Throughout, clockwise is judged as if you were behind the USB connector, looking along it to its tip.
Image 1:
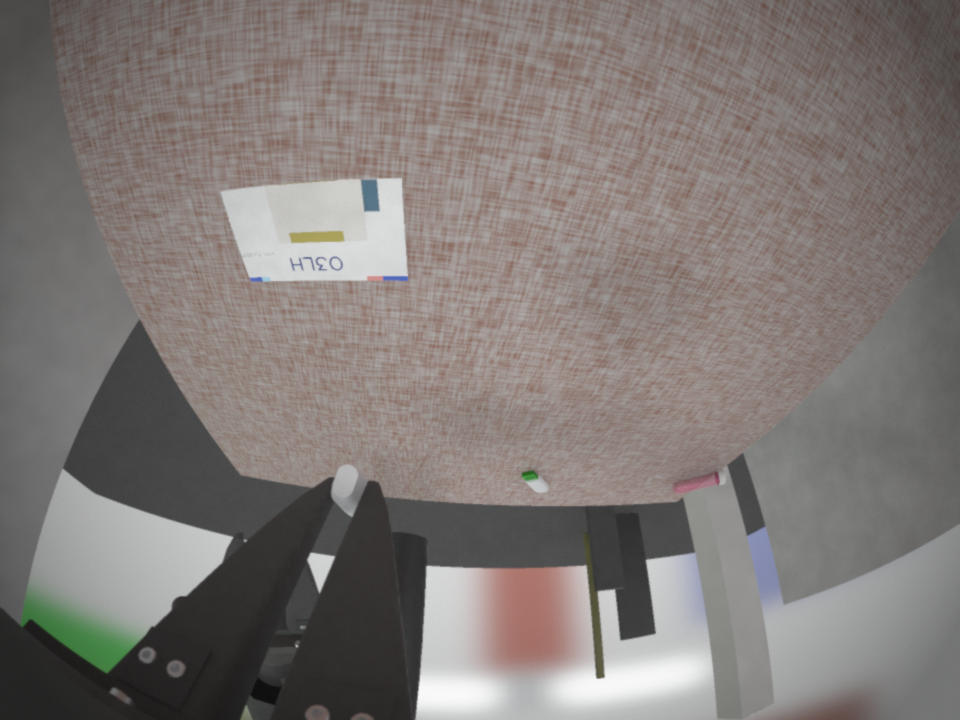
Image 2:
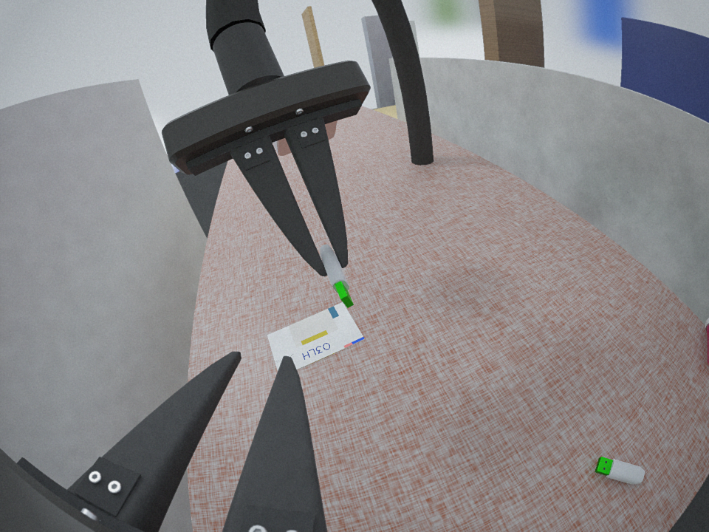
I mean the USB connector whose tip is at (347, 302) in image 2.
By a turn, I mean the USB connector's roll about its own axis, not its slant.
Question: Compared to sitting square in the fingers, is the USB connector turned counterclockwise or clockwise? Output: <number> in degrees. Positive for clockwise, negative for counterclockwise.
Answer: 13
